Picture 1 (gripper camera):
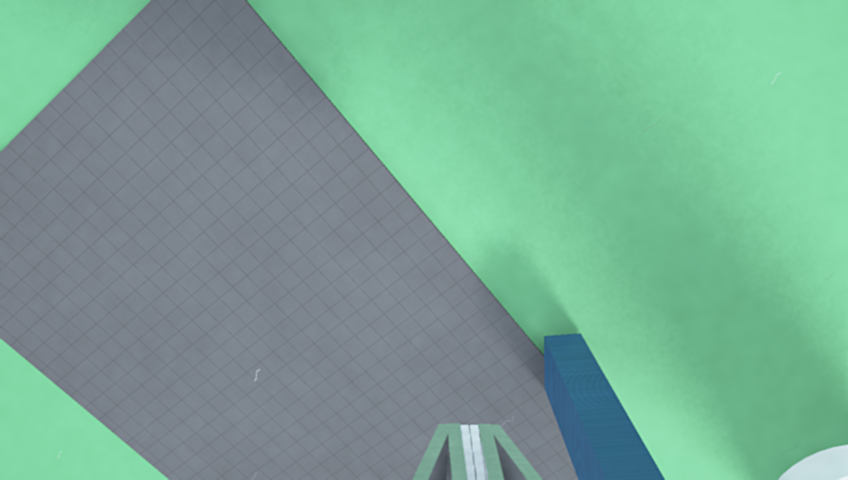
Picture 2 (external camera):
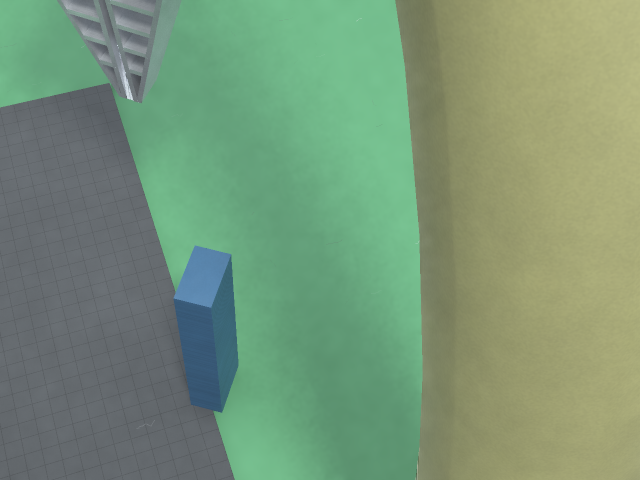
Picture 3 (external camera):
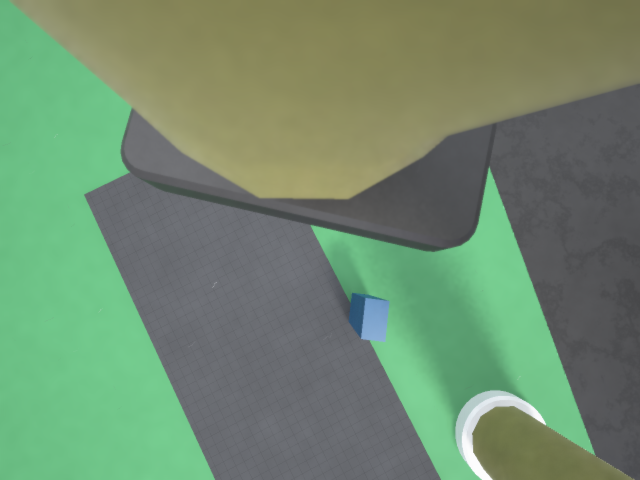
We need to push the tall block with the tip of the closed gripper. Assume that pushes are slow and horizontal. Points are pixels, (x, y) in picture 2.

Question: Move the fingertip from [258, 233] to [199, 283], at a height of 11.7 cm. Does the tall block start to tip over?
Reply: Yes
